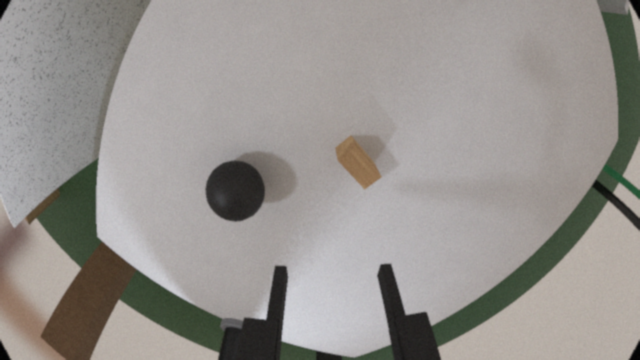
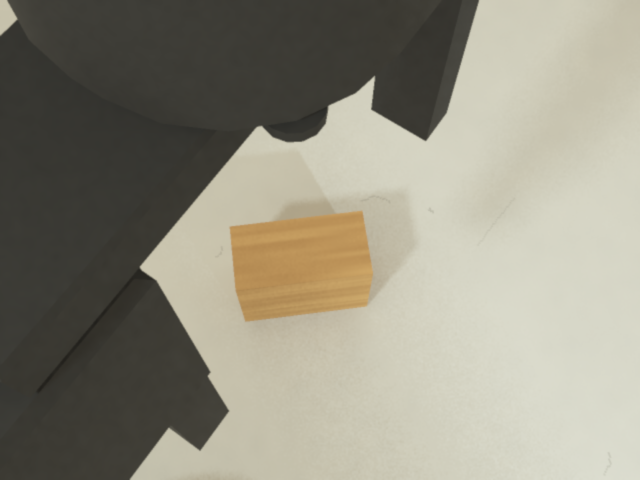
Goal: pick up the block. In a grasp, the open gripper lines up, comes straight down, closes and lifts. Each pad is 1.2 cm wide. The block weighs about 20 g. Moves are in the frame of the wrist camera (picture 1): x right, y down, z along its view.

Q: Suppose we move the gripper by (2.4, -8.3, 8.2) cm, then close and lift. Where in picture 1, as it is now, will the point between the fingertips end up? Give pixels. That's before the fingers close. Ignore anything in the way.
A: (352, 157)

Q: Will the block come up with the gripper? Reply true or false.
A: true
